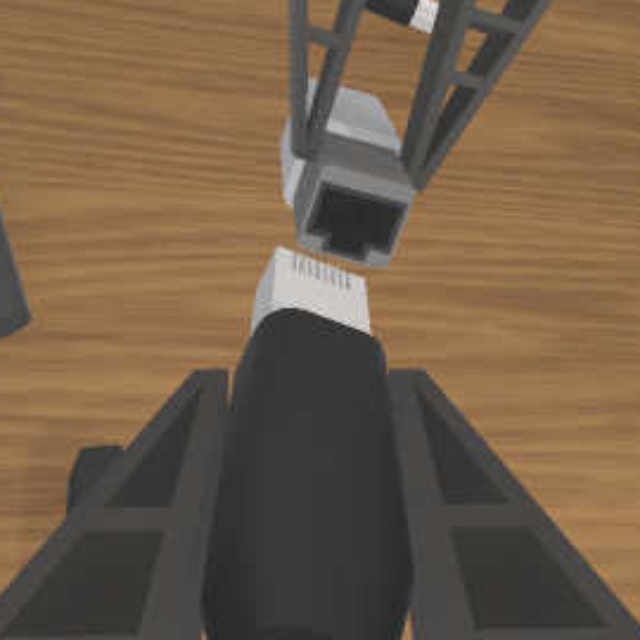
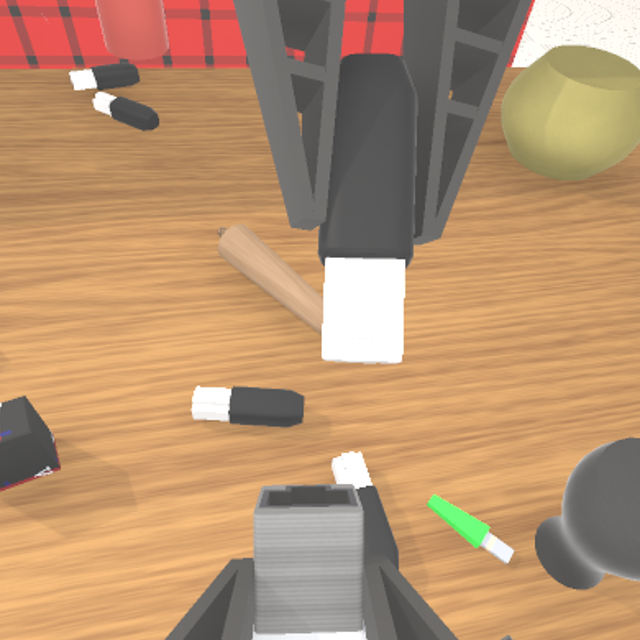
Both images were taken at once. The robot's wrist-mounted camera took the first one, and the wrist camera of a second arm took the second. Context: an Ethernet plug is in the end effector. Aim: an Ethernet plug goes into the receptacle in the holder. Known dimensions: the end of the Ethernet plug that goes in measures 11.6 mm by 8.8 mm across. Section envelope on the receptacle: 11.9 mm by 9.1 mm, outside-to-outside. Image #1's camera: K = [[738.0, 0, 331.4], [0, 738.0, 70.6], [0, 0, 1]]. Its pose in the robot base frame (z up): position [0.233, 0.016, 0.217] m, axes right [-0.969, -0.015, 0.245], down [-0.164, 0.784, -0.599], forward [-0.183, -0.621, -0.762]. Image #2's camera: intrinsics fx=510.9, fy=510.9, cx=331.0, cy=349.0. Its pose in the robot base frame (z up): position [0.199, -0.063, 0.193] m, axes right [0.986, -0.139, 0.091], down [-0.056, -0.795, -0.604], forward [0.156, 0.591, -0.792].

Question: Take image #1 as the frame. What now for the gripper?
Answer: Tilt the Ethernet plug's tail end 4° to the right and 2° toward the viewer, pivoting on its tip. Twist it 6° anticlockwise, as seen from its tail end. Shift the Ethernet plug 7.8 mm to the right and 2.7 mm away from the viewer. Then guide it straight in.
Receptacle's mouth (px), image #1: [356, 218]
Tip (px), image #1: [310, 282]
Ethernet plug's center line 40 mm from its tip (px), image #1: [306, 605]
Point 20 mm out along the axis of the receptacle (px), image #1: [375, 289]
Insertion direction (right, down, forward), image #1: [-0.09, -0.25, 0.96]
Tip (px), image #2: [361, 361]
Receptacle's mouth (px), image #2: [308, 497]
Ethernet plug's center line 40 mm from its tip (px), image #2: [370, 104]
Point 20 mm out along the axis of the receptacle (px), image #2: [307, 361]
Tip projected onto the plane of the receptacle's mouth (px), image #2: [362, 494]
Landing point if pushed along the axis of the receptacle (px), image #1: [302, 212]
